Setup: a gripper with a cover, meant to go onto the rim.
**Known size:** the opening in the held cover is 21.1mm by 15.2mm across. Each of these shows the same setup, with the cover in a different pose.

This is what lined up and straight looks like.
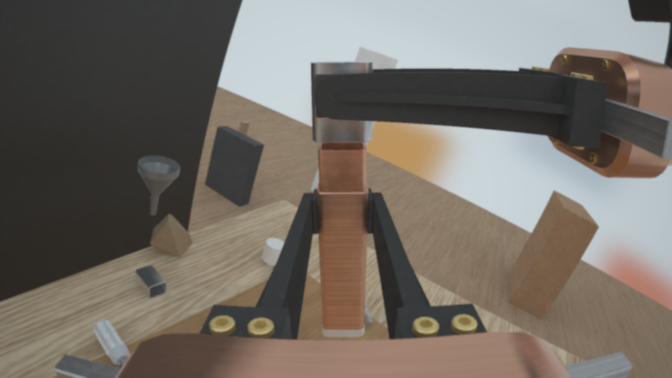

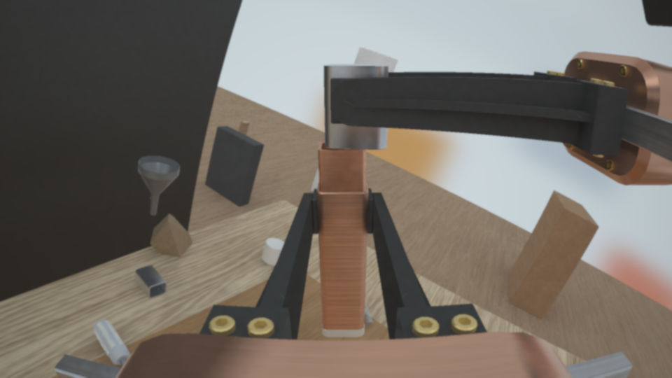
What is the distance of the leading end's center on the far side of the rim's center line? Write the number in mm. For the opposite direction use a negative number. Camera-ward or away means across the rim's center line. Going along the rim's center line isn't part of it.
-6.7
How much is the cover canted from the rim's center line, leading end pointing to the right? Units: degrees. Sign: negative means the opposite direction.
0
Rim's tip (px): (342, 145)

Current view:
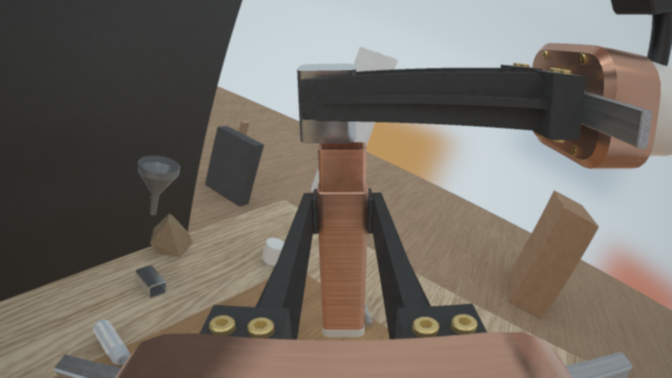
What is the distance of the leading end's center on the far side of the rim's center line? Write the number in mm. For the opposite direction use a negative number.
10.6
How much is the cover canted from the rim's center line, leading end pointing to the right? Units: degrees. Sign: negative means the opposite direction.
0
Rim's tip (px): (342, 145)

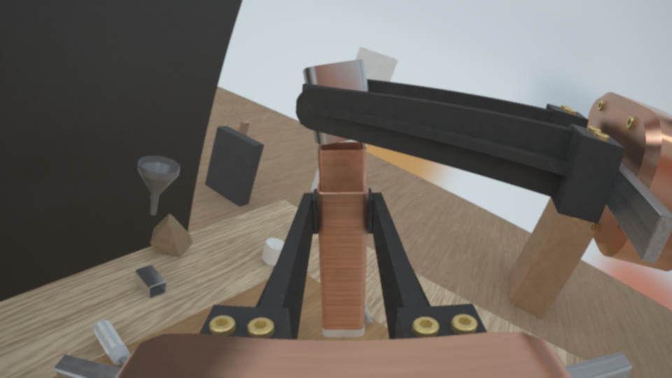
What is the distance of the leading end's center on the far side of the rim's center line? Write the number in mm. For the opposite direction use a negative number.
1.9
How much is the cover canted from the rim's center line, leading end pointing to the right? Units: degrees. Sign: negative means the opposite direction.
9
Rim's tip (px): (342, 145)

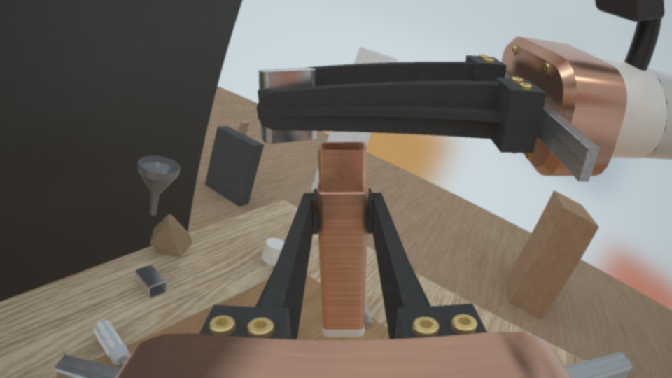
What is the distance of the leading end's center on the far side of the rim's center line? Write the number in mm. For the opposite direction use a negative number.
17.0
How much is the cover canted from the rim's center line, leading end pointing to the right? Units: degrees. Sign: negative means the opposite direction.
-1
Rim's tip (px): (342, 145)

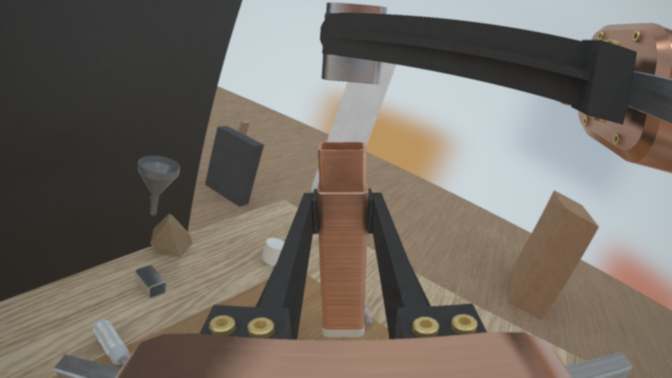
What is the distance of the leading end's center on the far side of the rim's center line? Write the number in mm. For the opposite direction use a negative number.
6.4
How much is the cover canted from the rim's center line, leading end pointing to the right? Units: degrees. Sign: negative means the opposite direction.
-5
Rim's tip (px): (342, 145)

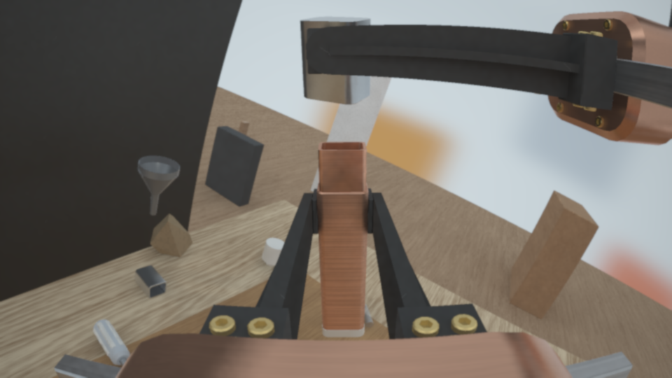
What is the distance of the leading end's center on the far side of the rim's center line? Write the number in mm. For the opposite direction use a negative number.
0.1
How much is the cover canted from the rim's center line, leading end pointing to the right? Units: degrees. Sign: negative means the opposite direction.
0
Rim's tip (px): (342, 145)

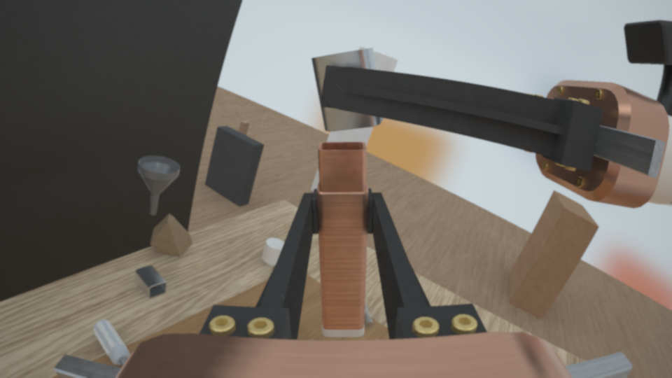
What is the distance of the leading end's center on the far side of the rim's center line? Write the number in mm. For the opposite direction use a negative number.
6.8
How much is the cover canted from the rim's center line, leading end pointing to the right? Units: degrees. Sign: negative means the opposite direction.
9
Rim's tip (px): (342, 145)
